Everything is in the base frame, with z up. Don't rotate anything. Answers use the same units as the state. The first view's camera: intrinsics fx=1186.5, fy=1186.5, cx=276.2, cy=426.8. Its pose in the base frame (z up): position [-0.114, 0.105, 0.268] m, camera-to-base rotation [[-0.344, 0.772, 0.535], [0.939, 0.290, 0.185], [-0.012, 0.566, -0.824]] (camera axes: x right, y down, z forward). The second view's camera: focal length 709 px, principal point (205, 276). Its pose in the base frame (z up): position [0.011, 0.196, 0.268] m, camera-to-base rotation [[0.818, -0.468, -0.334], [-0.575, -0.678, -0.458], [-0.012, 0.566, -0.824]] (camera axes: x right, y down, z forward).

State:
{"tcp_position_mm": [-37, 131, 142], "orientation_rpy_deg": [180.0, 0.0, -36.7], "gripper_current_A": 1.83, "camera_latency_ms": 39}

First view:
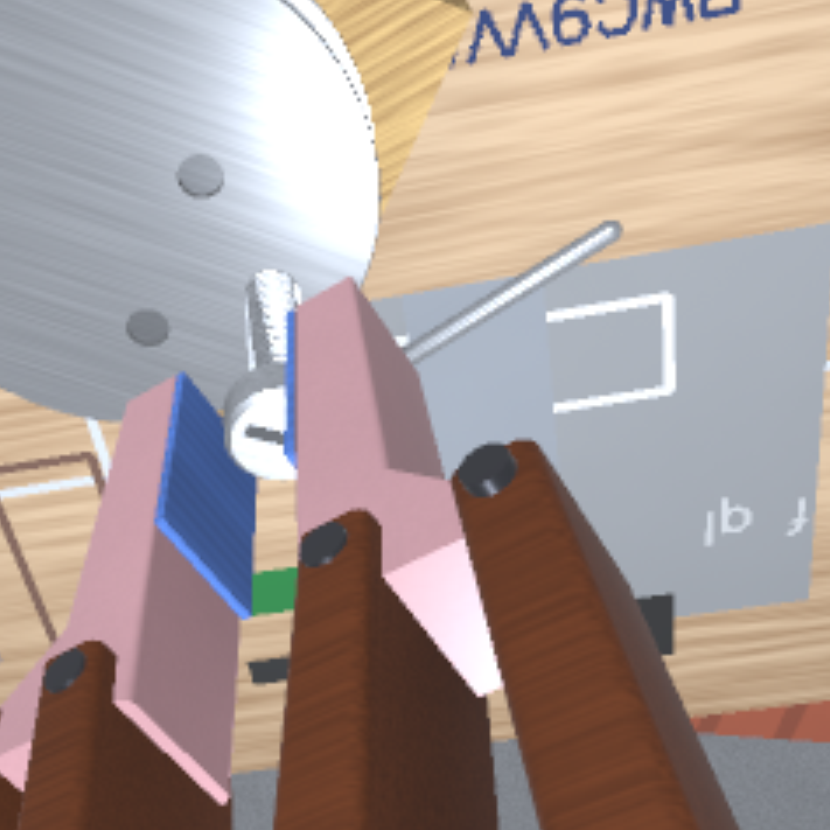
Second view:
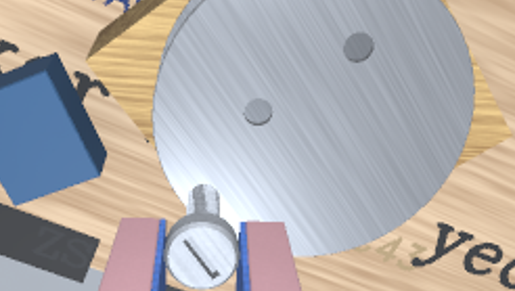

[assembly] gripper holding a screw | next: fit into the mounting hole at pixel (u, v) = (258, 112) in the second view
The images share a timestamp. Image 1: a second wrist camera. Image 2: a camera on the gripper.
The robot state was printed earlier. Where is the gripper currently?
[-37, 131, 142]
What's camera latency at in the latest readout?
39 ms
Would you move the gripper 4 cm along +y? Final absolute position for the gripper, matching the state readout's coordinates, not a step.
[-37, 171, 142]
